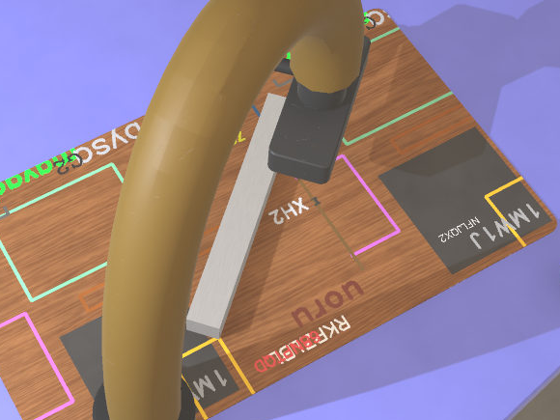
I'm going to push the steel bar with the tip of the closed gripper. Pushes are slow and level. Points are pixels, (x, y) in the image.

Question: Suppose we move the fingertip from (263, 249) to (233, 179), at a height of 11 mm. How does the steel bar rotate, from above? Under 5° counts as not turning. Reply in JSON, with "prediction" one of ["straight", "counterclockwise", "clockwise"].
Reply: {"prediction": "straight"}
